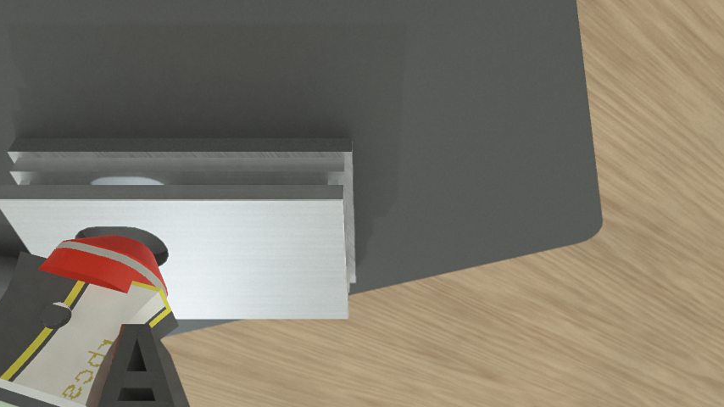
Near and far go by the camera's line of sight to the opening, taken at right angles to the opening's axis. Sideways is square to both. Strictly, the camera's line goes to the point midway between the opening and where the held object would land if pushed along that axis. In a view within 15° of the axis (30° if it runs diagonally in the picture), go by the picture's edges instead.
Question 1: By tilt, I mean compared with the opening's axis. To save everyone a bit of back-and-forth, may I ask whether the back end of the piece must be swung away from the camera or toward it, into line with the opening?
Toward
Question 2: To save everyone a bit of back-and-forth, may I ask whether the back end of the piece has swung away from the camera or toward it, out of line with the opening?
Away
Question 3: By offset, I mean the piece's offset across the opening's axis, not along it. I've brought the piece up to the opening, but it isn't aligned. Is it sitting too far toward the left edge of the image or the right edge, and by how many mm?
The right edge, 2 mm
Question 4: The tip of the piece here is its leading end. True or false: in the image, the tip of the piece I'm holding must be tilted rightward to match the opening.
False
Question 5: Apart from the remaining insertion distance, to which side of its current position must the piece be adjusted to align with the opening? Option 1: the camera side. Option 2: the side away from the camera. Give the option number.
2
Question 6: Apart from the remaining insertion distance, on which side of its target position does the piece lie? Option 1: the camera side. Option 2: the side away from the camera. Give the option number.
1
